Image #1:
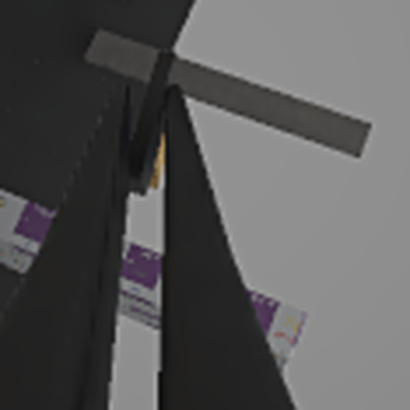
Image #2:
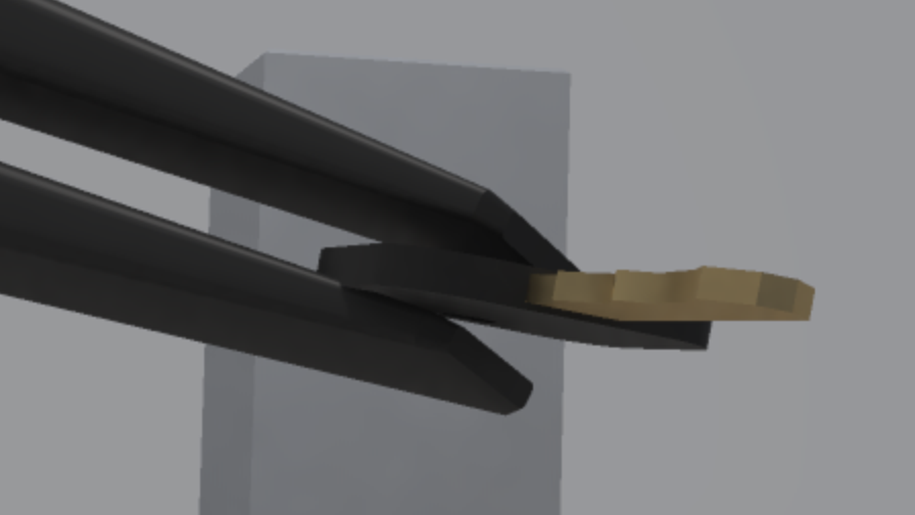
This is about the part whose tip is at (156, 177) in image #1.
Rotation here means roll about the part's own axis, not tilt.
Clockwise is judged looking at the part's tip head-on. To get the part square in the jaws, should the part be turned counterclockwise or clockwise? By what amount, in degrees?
16° clockwise
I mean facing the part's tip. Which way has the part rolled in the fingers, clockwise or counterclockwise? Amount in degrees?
16° counterclockwise
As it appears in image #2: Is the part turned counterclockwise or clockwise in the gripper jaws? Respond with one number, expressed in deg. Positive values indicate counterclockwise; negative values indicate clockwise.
16
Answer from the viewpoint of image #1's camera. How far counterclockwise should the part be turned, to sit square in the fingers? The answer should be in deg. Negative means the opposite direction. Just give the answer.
16
